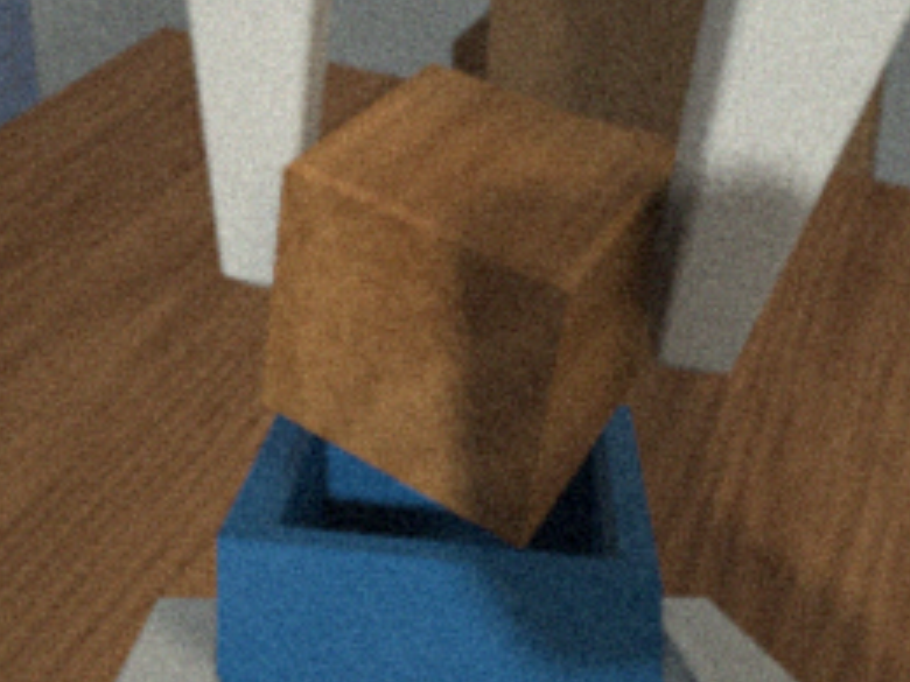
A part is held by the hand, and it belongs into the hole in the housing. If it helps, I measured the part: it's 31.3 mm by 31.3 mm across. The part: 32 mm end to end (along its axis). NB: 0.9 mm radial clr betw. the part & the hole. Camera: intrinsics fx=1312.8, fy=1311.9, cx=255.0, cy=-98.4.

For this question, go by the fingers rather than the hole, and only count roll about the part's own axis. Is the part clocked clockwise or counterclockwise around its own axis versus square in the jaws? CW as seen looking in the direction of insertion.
clockwise
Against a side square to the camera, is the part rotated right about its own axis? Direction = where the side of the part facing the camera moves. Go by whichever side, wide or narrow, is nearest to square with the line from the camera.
no
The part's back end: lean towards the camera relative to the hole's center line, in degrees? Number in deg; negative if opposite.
19
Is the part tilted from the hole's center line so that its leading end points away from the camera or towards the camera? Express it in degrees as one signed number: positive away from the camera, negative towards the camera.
19
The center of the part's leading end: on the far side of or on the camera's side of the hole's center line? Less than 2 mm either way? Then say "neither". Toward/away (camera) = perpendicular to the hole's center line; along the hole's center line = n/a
neither
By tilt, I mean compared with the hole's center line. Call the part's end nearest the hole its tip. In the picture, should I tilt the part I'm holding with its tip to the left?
No
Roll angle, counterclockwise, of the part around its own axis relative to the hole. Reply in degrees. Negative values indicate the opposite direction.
-23
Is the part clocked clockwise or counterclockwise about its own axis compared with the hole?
clockwise
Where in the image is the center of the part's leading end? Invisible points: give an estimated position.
[452, 397]
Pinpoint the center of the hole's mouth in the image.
[446, 464]
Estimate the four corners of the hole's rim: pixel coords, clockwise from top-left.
[323, 397], [591, 418], [605, 552], [273, 519]
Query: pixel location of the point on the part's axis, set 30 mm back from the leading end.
[487, 168]
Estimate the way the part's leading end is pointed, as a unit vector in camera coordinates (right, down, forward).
[-0.07, 0.94, 0.34]
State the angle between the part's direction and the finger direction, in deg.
0 deg
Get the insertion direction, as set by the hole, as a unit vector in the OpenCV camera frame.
[0.00, 1.00, 0.01]
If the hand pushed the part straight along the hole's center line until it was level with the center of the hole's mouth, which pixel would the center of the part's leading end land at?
[452, 461]
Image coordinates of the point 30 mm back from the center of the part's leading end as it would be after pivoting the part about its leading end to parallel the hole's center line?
[452, 133]
